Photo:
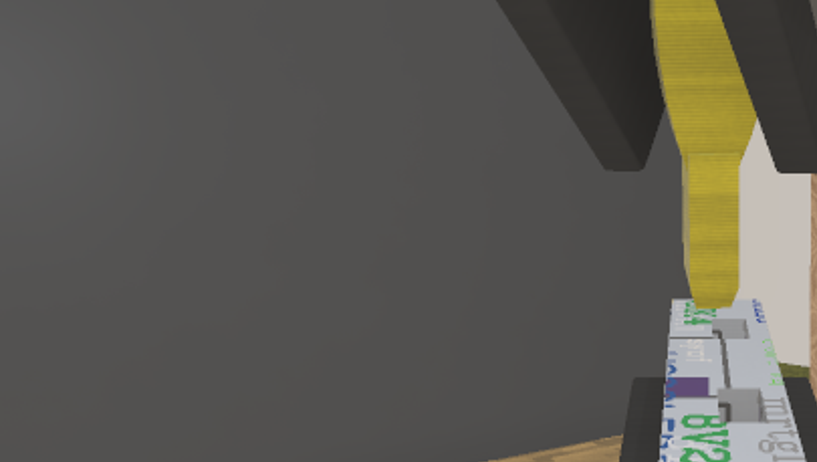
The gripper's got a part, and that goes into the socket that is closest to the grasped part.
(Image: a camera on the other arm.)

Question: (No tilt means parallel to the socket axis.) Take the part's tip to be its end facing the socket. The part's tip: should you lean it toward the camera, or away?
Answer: toward
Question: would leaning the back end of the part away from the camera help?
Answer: yes
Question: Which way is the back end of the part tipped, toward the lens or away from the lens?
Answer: Toward the lens
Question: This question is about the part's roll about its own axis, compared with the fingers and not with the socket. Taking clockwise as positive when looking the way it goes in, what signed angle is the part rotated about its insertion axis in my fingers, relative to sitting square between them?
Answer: -28°
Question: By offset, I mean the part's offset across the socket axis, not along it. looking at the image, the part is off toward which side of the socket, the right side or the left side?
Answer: the left side
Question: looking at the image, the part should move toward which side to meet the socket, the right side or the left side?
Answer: the right side
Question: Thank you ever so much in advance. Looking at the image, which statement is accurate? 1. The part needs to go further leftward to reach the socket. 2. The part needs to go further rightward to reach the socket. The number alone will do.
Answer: 2
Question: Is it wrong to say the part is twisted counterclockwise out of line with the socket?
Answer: No
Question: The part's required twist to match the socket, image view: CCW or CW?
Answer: CW
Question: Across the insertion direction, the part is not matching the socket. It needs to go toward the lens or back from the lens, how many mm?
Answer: Back from the lens, 2.2 mm.
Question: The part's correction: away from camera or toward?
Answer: Away from the camera.
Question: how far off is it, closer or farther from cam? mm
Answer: closer, 2.2 mm
